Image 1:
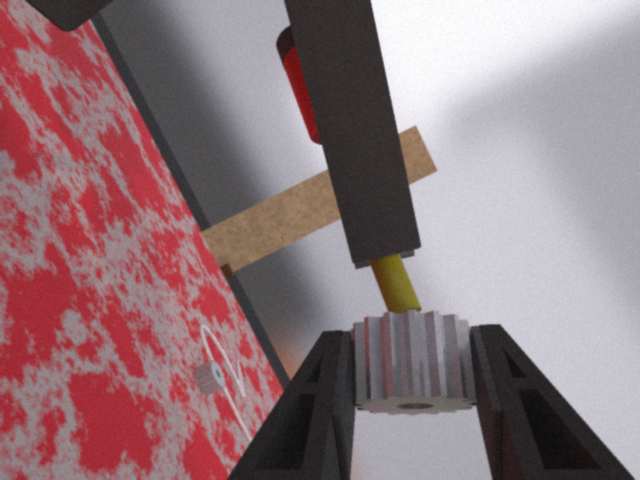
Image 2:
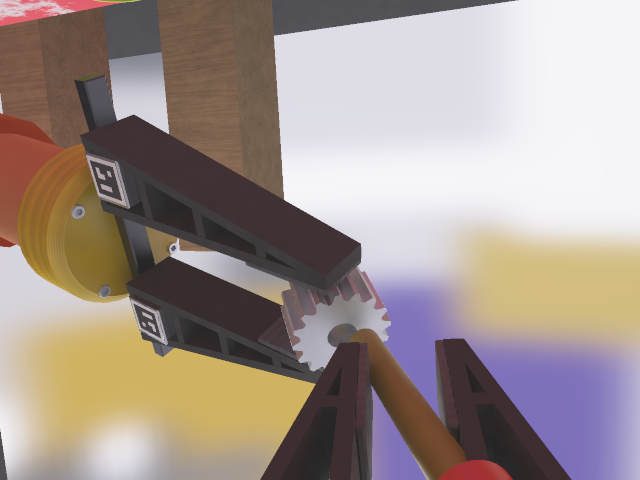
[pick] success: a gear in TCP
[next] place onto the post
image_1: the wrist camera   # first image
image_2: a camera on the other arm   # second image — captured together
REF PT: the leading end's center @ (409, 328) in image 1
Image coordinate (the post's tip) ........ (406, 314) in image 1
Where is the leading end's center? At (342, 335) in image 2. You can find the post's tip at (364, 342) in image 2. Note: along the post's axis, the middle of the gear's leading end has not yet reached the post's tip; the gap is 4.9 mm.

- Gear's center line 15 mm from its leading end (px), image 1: (413, 392)
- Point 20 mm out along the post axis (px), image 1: (437, 392)
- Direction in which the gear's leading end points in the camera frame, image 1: [0.01, -0.89, 0.45]
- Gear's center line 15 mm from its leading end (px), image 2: (328, 302)
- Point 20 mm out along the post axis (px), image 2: (346, 315)
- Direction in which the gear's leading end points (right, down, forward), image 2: [0.24, 0.49, -0.84]
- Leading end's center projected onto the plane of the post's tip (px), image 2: (346, 343)
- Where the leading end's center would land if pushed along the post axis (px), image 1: (402, 309)
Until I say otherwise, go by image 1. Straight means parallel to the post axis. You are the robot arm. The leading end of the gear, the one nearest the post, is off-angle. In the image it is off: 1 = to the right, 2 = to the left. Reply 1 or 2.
1
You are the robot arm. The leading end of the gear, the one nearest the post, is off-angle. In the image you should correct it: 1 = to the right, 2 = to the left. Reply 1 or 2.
2
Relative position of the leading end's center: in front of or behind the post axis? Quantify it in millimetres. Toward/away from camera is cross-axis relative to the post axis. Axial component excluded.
In front, 4.9 mm
